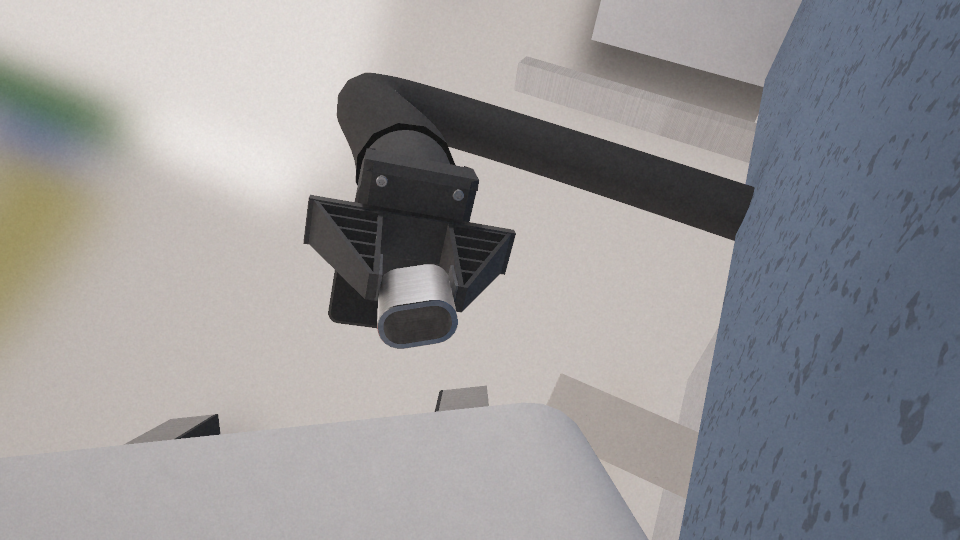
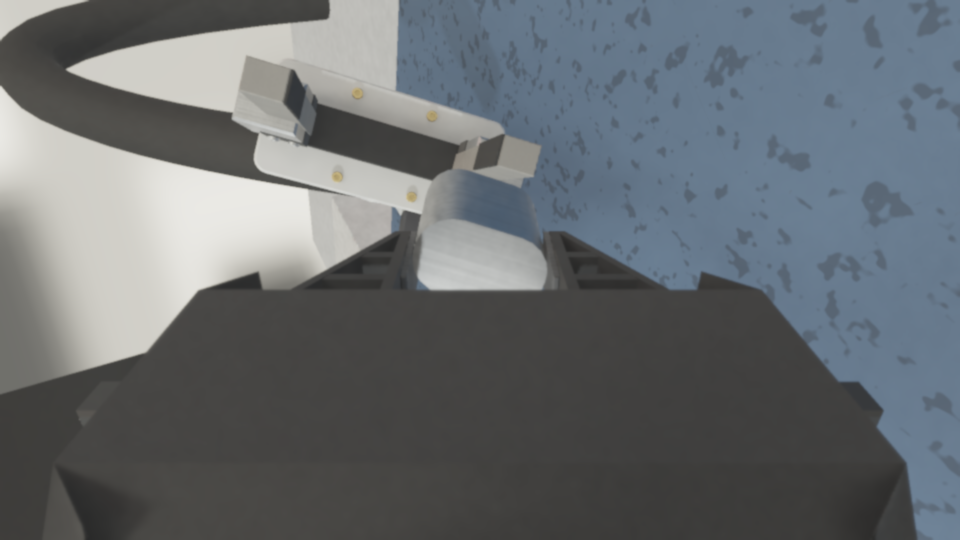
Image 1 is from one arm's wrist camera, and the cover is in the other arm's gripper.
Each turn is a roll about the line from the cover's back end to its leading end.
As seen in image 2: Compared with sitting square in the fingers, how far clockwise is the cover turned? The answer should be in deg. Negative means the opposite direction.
19
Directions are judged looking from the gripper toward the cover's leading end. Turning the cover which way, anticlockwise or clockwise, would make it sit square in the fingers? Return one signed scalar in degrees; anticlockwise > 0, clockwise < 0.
19
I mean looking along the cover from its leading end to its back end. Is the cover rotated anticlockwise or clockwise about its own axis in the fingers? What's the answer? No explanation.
Anticlockwise
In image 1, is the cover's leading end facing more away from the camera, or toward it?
Toward
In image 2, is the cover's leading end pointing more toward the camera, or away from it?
Away
